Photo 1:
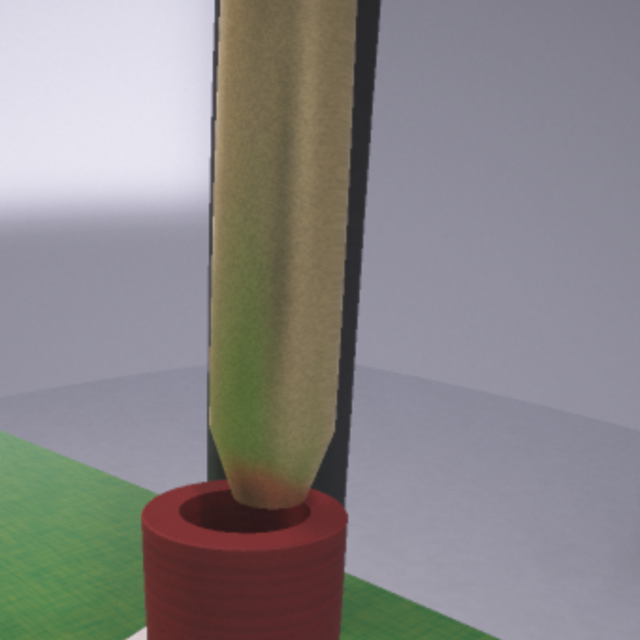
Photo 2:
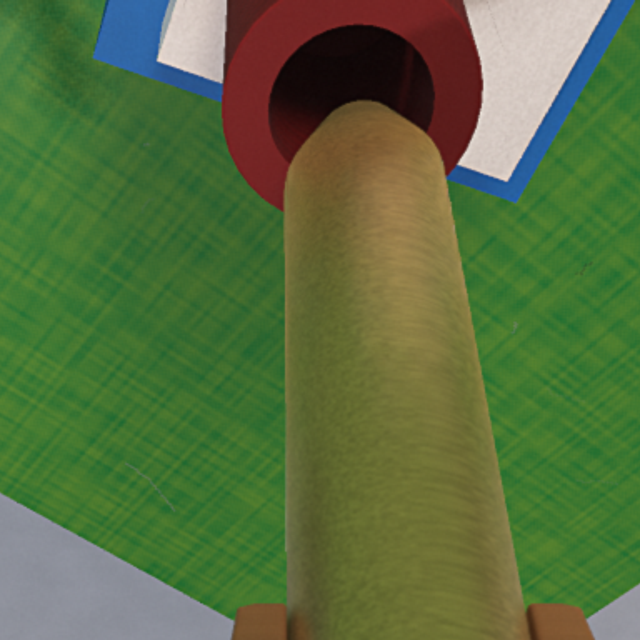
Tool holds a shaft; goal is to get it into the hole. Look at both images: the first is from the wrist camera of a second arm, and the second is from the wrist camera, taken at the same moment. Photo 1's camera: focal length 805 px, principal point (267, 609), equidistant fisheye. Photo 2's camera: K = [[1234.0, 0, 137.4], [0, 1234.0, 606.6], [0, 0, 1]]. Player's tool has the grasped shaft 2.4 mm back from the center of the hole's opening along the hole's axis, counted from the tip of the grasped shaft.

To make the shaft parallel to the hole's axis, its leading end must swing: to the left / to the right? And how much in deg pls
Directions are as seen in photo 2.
Left, 1°
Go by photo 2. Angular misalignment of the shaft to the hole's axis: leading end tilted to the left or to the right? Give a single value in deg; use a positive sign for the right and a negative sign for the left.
+1
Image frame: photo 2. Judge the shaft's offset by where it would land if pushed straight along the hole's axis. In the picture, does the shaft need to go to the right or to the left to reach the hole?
It needs to go to the left.
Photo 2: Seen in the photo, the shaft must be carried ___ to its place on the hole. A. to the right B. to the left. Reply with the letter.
B
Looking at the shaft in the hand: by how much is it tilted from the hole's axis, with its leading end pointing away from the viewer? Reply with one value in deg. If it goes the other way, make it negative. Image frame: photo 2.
-1
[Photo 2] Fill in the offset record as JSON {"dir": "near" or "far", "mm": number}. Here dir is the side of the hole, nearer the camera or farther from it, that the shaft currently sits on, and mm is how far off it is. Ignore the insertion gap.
{"dir": "far", "mm": 5}
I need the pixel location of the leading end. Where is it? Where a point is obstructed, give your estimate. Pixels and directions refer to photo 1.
(269, 496)
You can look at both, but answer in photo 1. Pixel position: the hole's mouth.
(244, 509)
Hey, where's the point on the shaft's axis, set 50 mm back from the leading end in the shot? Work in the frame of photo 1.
(280, 220)
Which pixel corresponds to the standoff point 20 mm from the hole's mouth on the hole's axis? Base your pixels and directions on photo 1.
(246, 403)
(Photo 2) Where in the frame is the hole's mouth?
(350, 109)
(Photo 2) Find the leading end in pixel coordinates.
(359, 144)
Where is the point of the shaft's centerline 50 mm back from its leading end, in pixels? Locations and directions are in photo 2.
(378, 341)
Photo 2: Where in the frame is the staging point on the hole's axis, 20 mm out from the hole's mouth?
(357, 174)
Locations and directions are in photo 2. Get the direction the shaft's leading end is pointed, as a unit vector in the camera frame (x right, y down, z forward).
[0.08, -0.73, 0.67]
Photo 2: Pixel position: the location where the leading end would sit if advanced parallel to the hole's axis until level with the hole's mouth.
(359, 136)
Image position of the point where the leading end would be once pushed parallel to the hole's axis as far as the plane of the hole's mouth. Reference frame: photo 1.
(269, 508)
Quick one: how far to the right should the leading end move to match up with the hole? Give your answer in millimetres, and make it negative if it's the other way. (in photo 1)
-5
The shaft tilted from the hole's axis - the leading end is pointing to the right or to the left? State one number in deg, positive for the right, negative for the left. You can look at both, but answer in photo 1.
-1
